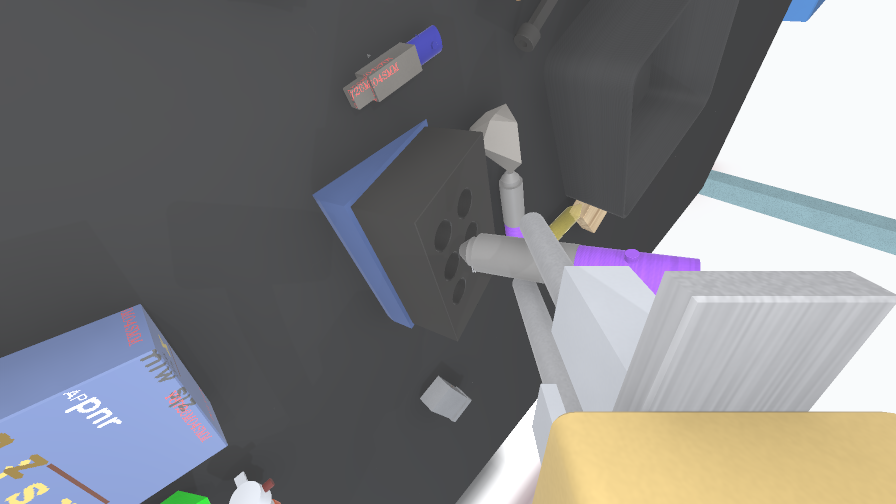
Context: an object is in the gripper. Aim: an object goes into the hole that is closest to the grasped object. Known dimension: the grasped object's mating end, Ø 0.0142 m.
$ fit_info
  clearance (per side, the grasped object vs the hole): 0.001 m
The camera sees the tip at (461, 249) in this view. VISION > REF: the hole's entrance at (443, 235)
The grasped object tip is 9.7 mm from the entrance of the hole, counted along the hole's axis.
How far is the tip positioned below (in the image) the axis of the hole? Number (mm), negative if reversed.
+4
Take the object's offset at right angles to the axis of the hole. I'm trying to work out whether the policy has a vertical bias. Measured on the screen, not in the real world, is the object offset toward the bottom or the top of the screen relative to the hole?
Bottom
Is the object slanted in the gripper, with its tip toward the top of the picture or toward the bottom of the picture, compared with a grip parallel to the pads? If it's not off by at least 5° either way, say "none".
Down
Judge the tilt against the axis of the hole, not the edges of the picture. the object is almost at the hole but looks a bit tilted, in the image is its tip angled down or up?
its tip is angled down.
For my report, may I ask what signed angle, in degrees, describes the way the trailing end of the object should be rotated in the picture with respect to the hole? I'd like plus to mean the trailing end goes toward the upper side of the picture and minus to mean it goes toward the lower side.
-6.2°
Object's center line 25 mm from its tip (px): (510, 256)
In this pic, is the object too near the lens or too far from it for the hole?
Too far
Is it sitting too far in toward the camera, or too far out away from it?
Too far out away from it
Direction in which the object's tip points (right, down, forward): [-0.86, -0.13, 0.50]
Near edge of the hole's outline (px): (436, 233)
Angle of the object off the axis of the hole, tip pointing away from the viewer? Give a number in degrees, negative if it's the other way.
+3.7
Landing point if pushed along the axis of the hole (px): (444, 245)
